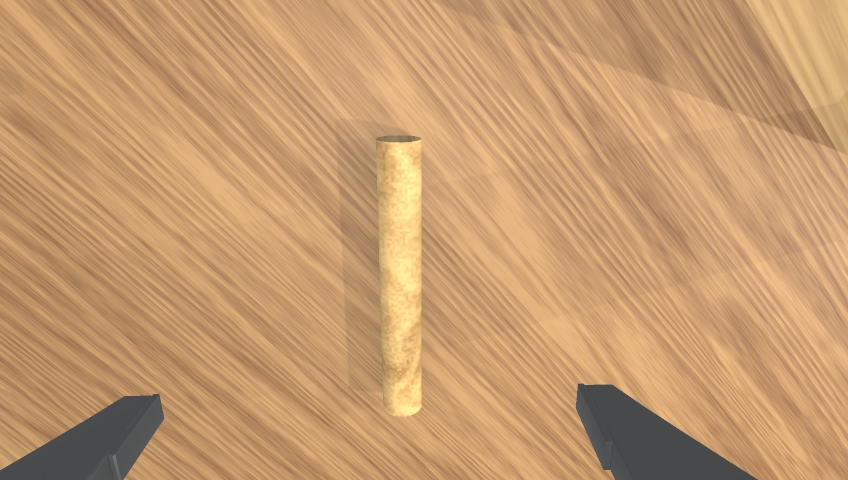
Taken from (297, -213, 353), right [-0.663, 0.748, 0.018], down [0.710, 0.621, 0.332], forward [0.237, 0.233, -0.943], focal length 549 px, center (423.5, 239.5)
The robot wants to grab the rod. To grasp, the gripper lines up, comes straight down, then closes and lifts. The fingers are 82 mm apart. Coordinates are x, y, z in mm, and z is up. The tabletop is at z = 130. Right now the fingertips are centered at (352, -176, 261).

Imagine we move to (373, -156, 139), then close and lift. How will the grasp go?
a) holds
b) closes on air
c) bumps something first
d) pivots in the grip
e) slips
a
